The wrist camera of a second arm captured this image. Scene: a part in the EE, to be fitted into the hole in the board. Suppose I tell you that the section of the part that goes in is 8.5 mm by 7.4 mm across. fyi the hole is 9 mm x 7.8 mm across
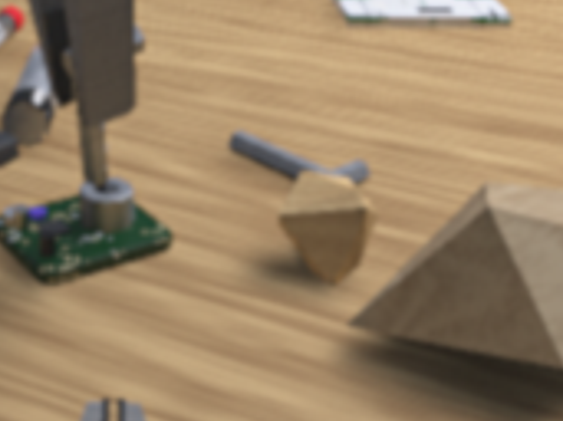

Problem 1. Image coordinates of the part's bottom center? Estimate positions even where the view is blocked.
(96, 176)

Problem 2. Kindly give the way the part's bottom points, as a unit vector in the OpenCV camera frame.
[0.04, 0.56, 0.83]

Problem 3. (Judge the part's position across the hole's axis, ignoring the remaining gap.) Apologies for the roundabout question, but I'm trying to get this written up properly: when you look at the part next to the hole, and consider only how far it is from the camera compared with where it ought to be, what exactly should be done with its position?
Move it farther from the camera

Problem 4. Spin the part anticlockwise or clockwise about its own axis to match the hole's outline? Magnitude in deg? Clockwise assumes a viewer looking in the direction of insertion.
Can't tell exactly from this view: probably between 13 degrees clockwise and 41 degrees anticlockwise. A closer look or another angle would help.

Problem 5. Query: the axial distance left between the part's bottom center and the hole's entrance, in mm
8 mm

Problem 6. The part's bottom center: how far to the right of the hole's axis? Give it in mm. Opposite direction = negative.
-3

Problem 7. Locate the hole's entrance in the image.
(106, 188)

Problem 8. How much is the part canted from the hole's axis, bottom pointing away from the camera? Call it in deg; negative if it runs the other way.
23

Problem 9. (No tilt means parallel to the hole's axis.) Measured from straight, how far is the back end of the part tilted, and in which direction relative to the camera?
23°, toward the camera
